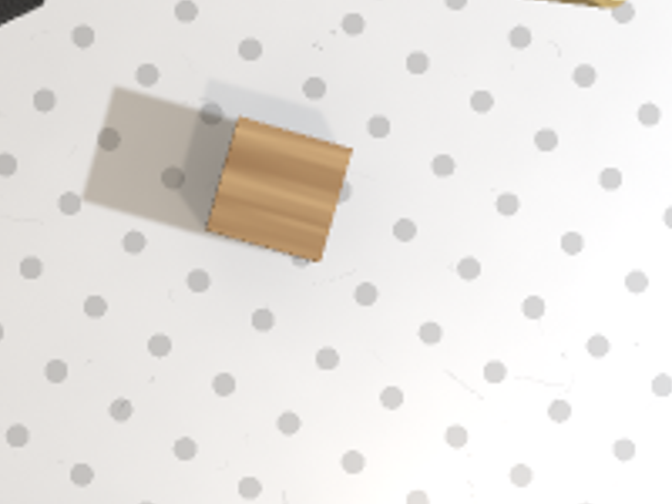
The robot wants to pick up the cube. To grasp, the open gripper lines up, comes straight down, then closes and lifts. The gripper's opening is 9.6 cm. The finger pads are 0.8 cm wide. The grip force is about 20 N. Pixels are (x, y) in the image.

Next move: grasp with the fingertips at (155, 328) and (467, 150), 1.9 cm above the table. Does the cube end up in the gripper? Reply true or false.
false
